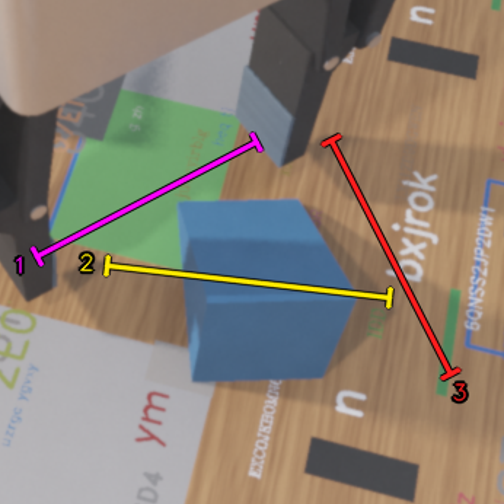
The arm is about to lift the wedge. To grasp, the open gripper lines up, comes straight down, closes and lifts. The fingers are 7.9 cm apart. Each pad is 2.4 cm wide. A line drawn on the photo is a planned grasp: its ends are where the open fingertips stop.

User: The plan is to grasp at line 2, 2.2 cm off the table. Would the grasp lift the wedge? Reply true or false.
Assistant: true
